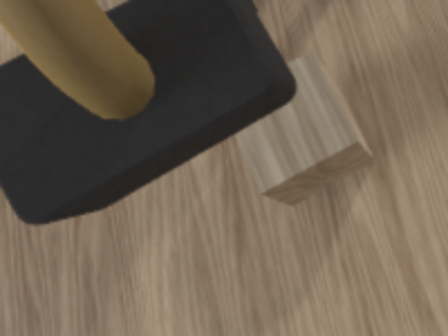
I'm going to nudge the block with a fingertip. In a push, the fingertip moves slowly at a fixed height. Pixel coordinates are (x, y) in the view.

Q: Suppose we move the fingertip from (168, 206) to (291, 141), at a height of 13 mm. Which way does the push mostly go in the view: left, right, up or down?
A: right

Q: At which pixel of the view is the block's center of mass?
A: (301, 130)

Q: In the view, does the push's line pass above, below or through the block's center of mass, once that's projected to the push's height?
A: Through it

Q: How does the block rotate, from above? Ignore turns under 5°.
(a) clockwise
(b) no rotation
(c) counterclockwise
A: b
